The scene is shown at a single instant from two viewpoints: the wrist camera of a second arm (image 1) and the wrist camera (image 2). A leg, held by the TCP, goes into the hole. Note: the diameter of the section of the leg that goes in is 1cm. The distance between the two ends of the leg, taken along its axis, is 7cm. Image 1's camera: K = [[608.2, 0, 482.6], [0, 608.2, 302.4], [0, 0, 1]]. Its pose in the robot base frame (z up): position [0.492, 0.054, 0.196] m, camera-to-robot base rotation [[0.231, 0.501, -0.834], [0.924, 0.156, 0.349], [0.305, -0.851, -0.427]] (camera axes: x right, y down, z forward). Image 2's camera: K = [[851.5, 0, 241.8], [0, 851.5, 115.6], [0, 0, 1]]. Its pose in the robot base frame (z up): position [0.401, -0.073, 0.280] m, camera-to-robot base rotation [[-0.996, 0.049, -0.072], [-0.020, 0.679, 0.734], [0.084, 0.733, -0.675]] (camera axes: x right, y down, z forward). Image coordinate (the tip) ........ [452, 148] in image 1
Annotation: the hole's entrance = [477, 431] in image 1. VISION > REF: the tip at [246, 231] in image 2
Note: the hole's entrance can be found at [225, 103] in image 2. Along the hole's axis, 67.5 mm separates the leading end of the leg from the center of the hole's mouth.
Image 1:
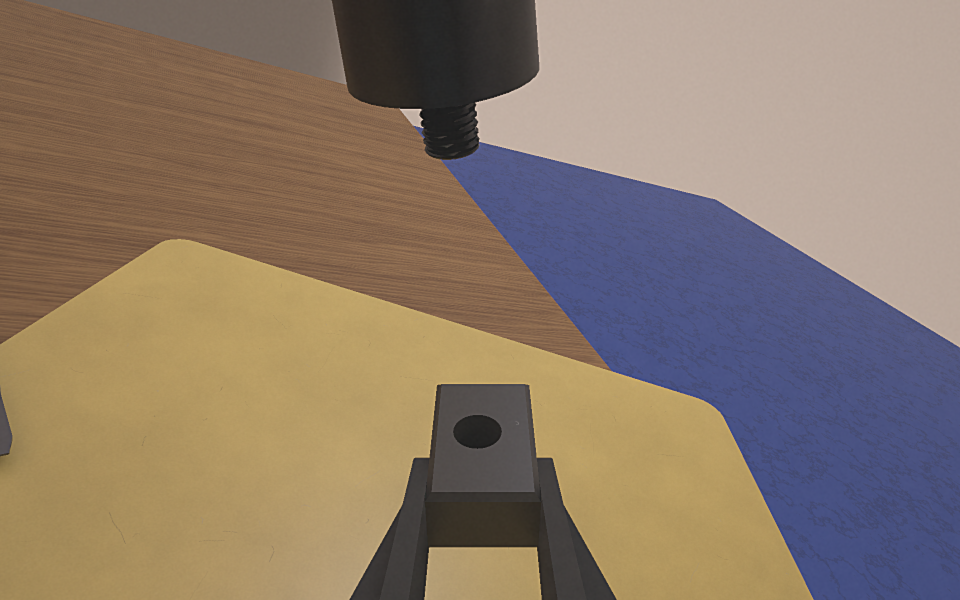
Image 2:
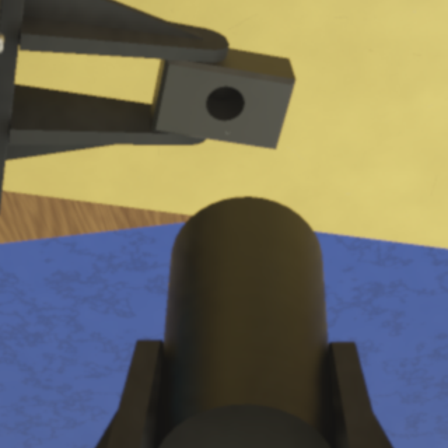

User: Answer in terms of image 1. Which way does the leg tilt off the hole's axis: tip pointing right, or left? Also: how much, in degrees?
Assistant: Right, 5°
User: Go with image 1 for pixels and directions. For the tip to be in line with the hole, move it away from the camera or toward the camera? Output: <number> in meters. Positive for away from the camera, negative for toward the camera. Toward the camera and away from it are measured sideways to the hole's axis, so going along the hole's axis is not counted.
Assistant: 0.0007
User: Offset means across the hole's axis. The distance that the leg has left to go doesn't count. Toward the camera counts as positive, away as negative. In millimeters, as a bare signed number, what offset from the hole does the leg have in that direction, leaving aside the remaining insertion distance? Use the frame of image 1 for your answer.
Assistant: 0.7
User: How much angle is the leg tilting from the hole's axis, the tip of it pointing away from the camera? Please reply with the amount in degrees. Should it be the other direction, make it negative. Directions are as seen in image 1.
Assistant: 7
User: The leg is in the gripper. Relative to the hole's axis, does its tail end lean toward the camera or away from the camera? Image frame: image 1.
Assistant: Toward
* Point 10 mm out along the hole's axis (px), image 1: [477, 398]
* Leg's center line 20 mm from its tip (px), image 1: [437, 28]
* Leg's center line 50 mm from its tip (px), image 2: [245, 384]
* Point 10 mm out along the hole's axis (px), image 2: [227, 120]
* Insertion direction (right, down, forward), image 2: [-0.09, -0.48, 0.87]
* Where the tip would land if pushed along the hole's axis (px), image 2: [225, 91]
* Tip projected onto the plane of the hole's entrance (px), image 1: [459, 433]
